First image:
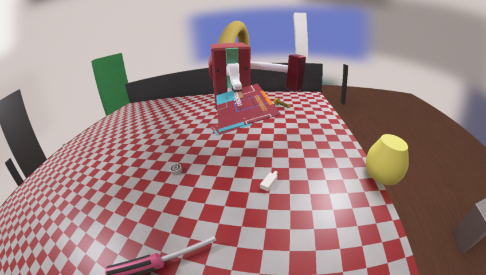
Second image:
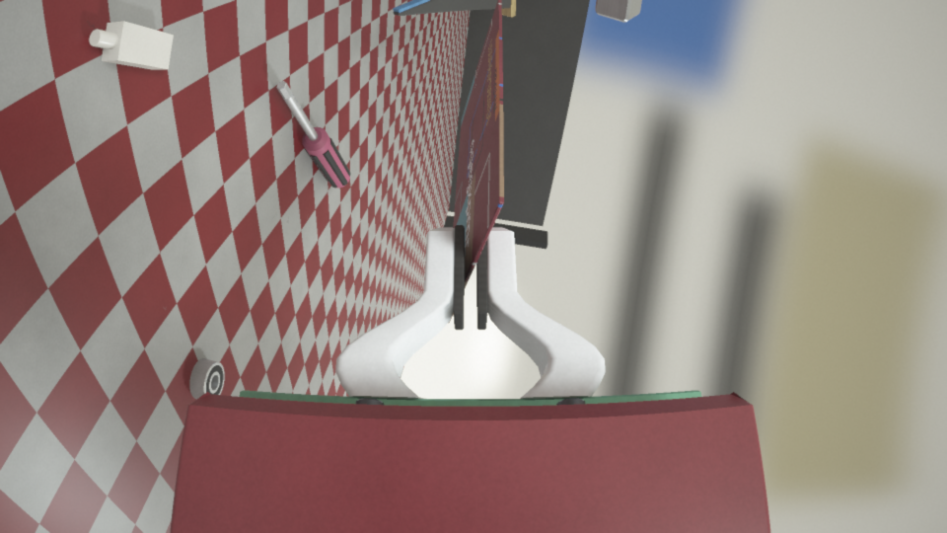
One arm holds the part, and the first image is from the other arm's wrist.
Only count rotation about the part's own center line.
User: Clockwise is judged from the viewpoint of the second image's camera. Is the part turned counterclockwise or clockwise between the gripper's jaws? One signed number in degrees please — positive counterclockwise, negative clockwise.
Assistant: -13
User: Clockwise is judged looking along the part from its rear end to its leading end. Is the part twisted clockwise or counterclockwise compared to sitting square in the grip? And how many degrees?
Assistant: 13 degrees clockwise
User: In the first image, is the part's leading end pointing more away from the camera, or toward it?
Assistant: Toward
